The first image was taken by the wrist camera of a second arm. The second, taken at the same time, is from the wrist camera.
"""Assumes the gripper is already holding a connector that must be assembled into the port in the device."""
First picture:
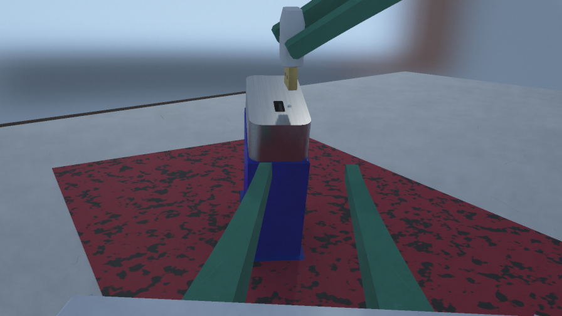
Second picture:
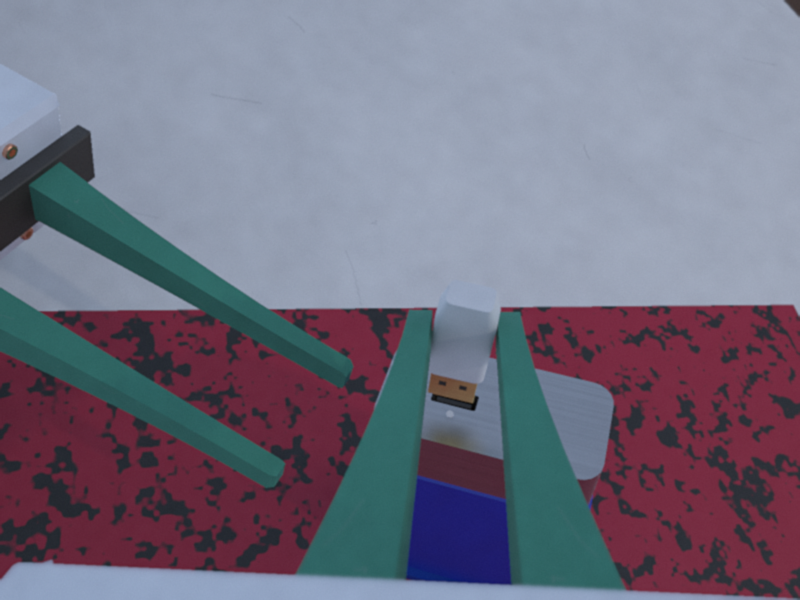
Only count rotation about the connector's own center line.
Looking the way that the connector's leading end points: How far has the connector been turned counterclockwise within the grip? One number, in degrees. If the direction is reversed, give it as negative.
-9

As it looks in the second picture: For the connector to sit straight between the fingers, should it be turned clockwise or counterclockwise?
counterclockwise

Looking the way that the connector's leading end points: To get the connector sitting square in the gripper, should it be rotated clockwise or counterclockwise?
counterclockwise
